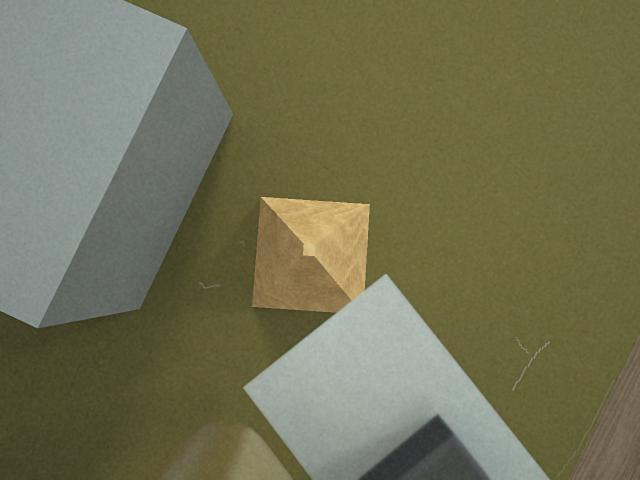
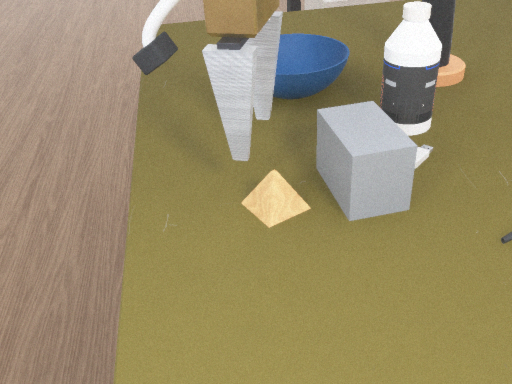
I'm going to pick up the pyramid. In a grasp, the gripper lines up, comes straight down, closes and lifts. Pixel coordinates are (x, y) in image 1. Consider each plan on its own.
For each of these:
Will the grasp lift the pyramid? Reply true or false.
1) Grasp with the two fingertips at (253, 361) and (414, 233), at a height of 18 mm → false
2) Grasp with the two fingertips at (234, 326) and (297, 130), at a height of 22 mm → false
